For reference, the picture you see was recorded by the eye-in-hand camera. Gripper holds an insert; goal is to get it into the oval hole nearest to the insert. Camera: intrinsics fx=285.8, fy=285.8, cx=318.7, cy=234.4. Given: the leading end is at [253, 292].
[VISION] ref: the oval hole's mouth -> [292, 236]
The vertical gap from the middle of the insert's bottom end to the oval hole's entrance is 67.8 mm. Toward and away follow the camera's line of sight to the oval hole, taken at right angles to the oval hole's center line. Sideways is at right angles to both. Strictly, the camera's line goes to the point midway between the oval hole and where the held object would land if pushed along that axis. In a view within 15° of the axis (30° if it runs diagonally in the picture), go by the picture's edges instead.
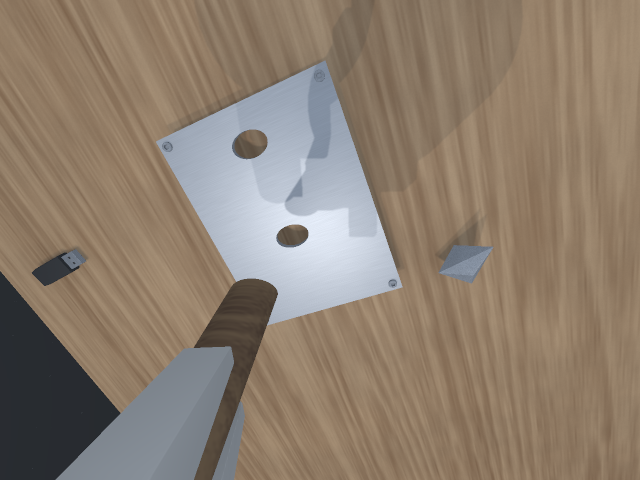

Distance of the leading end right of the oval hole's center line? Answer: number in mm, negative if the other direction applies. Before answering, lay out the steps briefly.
Leading end at [253, 292], oval hole at [292, 236]
Gap along the axis ≈ 67.8 mm
Pushed straight in, it lands at [283, 234]
Its miss has a component of 8.9 px left
Scale that way ≈ 1.52 px/mm
Offset = 8.9 / 1.52 = 5.9 mm
So: -5.9
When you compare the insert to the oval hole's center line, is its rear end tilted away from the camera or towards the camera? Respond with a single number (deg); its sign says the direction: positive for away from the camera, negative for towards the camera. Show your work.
If it were straight, the insert would be seen about 38° from end-on
It's seen about 41° from end-on
Its rear end leans 41 - 38 = 3° away from the camera, so its leading end points towards the camera
So: 3
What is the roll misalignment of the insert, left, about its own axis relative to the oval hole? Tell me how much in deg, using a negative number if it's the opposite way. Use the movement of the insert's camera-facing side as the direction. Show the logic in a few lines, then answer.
Across its leading end, its midline runs from [230, 292] to [277, 292]
Matched to the oval hole, that would run from [233, 298] to [275, 286]
So it's rolled about 19° right
So: -19
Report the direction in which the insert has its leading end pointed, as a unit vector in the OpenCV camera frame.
[0.09, -0.43, 0.90]
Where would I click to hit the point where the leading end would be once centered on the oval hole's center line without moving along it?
[267, 295]
